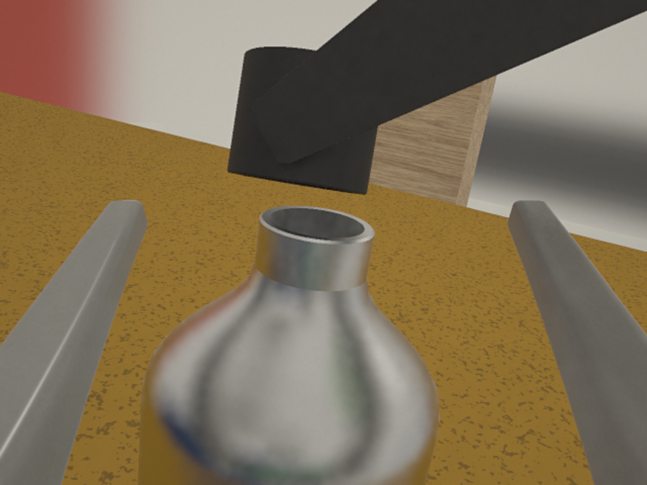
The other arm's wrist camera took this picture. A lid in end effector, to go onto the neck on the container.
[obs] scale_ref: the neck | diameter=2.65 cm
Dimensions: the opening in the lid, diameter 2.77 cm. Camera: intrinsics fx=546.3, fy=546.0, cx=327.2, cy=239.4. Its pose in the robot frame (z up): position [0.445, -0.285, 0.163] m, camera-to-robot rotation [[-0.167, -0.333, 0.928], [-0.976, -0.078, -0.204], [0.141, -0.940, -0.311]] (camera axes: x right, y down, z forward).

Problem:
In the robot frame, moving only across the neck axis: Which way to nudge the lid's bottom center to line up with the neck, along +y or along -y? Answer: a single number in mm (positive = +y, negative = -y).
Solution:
-4.9
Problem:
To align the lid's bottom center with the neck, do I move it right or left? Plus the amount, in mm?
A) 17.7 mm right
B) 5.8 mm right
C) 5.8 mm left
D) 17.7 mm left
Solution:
B
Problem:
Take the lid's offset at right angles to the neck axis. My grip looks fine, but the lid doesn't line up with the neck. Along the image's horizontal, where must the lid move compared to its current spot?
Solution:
To the right of it.
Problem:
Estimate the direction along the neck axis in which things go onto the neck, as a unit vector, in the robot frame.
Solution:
[0.00, 0.00, -1.00]
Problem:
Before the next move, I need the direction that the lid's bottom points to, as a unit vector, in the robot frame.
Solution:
[-0.23, 0.06, -0.97]
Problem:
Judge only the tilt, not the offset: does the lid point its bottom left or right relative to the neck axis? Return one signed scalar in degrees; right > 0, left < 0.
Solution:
-1.4
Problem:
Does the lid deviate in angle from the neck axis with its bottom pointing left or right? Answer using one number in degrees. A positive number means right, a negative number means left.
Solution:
-1.4
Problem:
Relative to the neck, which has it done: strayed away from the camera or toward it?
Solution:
away
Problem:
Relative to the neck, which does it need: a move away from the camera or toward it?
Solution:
toward
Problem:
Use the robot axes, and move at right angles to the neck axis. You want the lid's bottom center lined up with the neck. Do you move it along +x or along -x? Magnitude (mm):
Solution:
-x, 5.8 mm
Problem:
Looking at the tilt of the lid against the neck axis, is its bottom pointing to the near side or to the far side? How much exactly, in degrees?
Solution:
Near side, 14.0°
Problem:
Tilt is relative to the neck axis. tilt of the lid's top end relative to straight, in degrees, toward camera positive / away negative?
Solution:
-14.0°
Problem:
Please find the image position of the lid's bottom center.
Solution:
(297, 183)
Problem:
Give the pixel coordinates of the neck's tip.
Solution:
(317, 221)
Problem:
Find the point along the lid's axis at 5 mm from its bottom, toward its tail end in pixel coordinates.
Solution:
(300, 162)
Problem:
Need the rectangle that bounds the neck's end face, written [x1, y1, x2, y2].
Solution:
[262, 205, 372, 240]
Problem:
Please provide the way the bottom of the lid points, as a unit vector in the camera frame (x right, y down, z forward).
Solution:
[-0.16, 0.98, 0.07]
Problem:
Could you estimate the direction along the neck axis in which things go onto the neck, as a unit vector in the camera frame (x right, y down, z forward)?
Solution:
[-0.14, 0.94, 0.31]
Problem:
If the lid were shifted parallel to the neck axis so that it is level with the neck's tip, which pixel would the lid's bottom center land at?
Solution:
(293, 212)
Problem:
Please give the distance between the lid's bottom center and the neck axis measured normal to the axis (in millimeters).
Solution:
7.6 mm
